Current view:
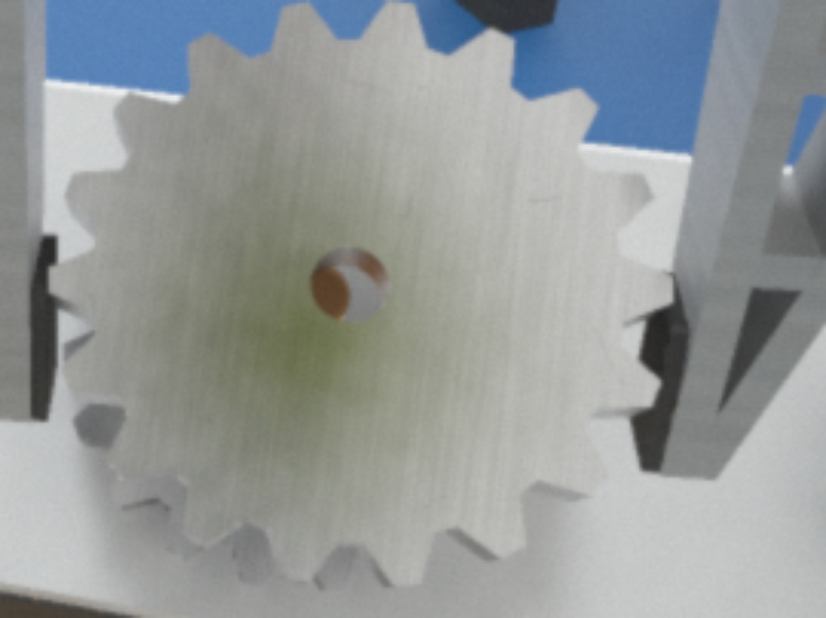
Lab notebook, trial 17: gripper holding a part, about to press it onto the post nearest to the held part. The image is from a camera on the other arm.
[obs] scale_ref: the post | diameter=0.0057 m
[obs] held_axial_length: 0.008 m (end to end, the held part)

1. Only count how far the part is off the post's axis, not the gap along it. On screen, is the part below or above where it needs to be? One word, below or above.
below

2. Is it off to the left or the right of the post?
right
